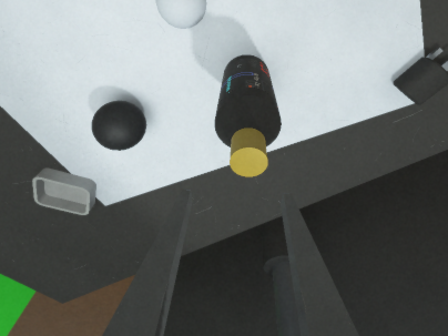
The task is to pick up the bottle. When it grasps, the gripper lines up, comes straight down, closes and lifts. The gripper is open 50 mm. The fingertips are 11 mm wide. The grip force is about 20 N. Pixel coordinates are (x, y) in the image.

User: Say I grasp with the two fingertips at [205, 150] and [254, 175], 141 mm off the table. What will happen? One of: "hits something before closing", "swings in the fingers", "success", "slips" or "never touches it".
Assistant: never touches it
